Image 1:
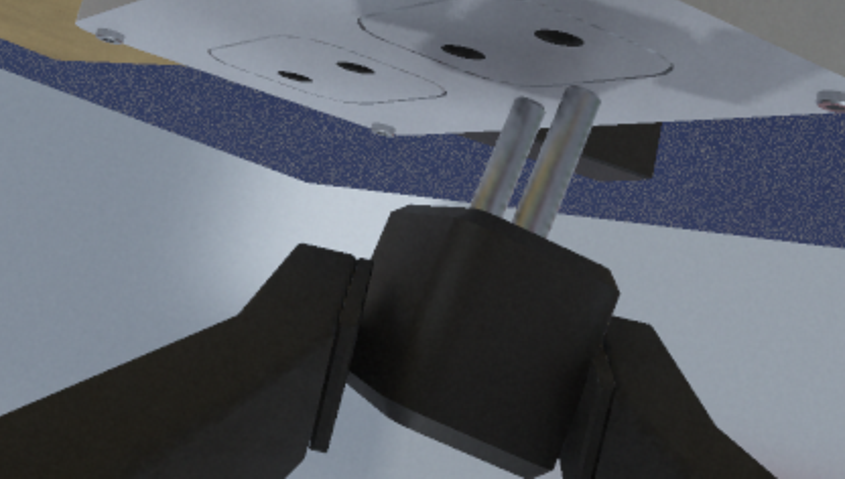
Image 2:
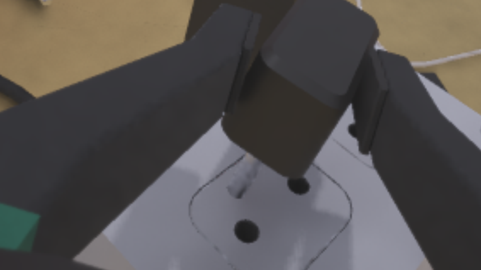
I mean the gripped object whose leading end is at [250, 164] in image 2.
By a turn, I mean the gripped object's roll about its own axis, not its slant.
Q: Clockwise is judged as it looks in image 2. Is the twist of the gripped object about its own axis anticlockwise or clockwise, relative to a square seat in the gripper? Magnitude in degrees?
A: Clockwise, 13°
